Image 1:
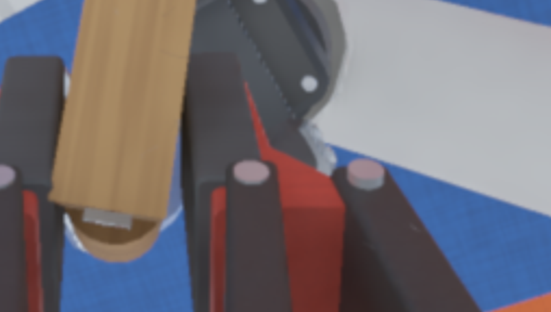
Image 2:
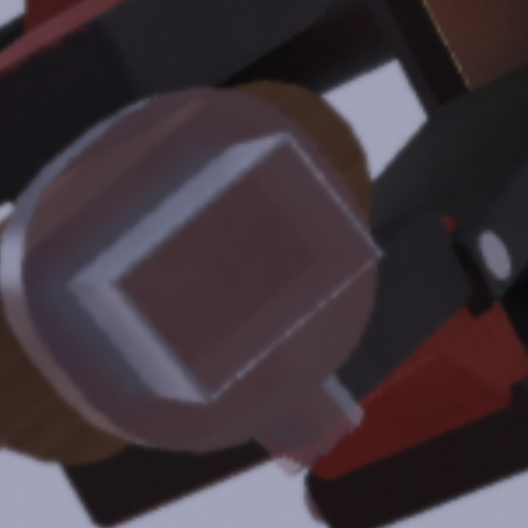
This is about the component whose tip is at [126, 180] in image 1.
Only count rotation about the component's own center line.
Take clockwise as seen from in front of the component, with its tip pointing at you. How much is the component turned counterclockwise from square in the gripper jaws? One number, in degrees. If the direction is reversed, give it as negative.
10
